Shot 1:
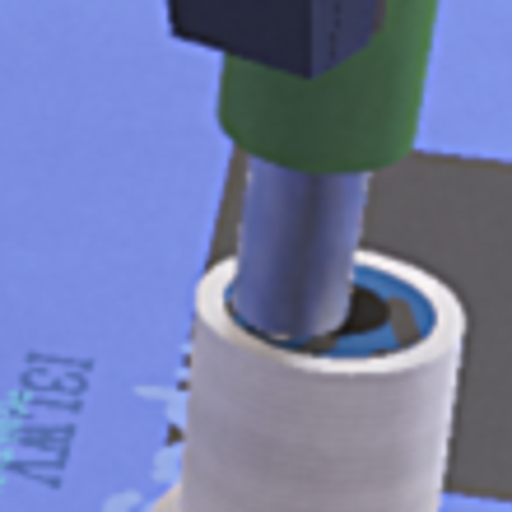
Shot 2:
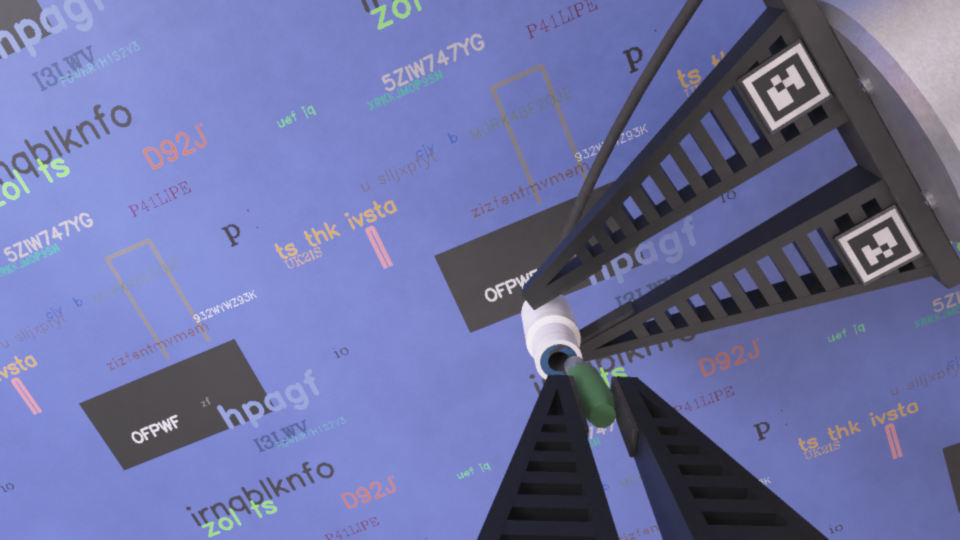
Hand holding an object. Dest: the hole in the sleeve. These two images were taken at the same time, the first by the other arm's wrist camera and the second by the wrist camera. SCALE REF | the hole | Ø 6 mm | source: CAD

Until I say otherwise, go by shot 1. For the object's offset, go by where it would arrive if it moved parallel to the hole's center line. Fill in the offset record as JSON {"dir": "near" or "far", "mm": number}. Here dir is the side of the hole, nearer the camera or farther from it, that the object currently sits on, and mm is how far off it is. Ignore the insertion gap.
{"dir": "near", "mm": 3.4}
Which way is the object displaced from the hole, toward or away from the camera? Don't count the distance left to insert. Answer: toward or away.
toward
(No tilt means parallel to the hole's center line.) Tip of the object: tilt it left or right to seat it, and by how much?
Right by 2.0°
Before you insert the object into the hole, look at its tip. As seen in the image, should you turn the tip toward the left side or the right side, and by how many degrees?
The right side, 2.0 degrees
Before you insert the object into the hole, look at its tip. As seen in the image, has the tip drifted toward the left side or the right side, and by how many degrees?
The left side, 2.0 degrees
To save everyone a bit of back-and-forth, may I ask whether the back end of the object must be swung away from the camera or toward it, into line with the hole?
Away
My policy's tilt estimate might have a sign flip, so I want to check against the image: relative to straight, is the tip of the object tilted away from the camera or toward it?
The tip is tilted away from the camera.
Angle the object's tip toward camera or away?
toward
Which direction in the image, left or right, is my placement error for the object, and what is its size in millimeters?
Left, 1.9 mm
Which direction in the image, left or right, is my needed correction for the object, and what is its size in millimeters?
Right, 1.9 mm
